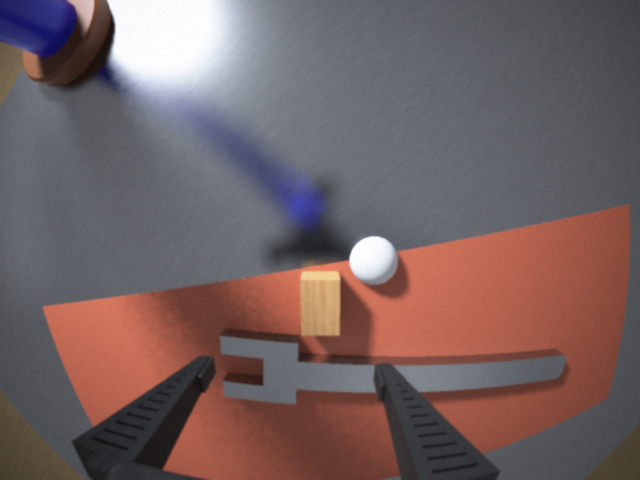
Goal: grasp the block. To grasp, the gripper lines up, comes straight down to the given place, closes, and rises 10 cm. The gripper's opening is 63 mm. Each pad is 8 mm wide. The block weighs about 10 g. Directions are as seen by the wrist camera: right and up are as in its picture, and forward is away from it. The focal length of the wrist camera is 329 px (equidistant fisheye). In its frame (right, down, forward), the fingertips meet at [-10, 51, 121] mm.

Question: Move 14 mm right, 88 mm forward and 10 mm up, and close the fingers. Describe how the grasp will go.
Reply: It's held firmly, and lifts cleanly.

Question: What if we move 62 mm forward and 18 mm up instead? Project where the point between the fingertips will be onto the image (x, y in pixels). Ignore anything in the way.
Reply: [301, 299]

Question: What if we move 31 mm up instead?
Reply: [291, 294]

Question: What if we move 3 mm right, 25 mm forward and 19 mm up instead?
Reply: [303, 310]

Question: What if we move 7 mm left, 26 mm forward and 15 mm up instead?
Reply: [282, 317]
